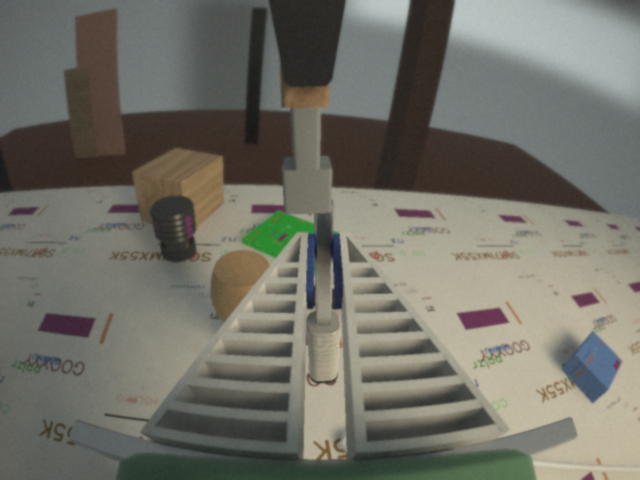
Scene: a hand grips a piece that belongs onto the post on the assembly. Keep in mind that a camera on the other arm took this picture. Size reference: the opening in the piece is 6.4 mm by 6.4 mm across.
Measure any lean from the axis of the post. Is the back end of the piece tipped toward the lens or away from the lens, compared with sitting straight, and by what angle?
Away from the lens, 3.7°
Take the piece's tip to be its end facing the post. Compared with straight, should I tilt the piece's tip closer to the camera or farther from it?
Farther from the camera.
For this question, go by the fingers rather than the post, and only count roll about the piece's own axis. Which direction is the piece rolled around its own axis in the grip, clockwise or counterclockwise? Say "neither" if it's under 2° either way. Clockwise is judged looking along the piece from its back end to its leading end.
neither
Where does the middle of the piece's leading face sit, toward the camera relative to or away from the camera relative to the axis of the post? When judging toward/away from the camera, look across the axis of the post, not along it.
Toward
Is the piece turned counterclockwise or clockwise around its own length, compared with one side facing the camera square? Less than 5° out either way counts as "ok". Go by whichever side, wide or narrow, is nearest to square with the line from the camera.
ok
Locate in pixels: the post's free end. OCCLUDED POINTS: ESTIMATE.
(323, 200)
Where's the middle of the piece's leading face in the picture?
(307, 204)
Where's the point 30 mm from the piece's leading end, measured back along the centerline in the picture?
(305, 101)
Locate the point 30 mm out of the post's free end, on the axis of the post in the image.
(323, 101)
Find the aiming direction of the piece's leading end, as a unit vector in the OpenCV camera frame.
[0.01, 0.86, 0.51]
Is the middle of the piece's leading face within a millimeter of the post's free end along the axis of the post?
Yes
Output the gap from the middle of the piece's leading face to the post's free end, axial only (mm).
0.6 mm
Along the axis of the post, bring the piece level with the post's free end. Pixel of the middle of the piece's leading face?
(307, 206)
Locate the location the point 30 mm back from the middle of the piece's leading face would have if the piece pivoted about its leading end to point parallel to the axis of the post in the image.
(305, 101)
